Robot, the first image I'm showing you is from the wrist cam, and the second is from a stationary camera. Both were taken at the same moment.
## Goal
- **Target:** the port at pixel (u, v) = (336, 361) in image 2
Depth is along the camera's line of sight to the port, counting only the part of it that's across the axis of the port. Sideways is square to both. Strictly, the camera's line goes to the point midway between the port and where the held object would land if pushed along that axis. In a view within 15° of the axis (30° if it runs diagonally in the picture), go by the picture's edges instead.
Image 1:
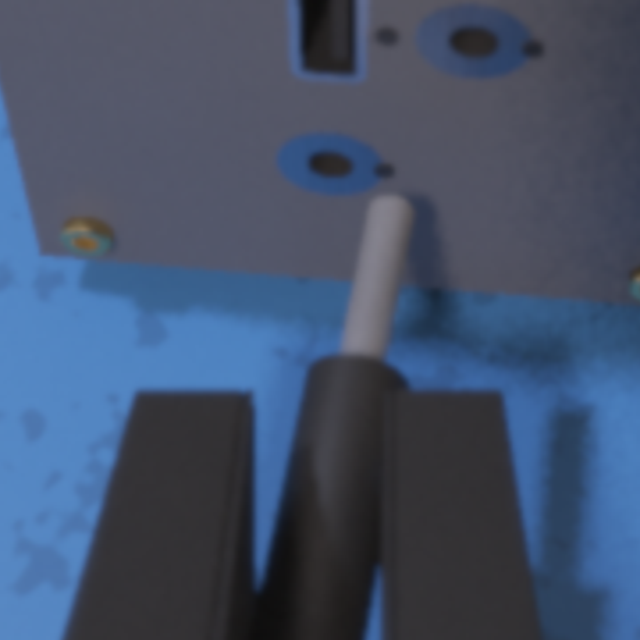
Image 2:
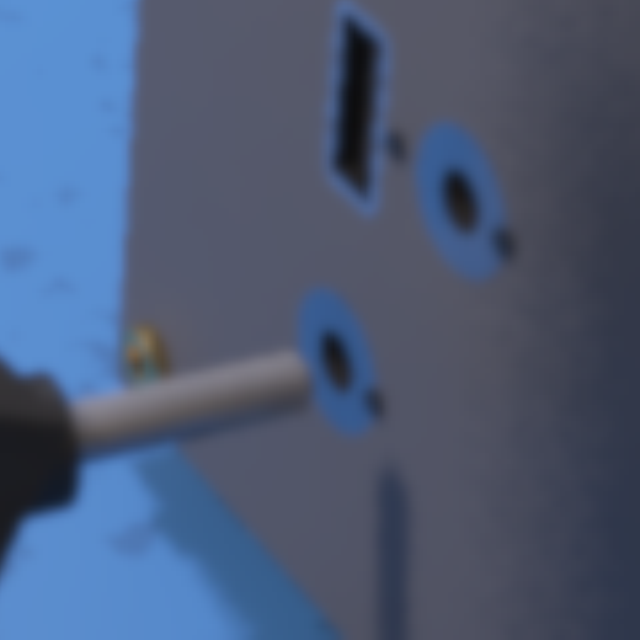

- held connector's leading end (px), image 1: (392, 204)
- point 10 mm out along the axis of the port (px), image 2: (210, 400)
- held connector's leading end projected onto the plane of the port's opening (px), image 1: (400, 140)
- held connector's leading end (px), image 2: (303, 380)

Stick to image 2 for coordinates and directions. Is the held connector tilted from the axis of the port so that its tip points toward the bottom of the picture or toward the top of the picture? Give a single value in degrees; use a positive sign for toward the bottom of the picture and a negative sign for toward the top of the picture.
4

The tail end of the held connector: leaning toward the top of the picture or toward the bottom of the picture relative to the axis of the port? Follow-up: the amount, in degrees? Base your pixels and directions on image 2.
4 deg up
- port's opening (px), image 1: (330, 164)
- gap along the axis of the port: 7 mm
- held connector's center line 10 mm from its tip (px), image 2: (167, 413)
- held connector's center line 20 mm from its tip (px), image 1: (354, 402)

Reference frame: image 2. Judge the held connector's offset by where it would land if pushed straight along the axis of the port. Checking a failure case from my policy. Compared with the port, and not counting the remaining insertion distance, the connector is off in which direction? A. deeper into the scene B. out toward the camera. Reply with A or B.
B

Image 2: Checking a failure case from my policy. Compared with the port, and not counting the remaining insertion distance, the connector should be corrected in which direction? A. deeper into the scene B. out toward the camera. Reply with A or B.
A
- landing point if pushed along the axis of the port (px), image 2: (392, 353)
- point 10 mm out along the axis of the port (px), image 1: (317, 255)

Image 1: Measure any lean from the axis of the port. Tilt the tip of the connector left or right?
Left

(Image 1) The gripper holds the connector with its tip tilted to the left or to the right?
The tip is tilted to the right.
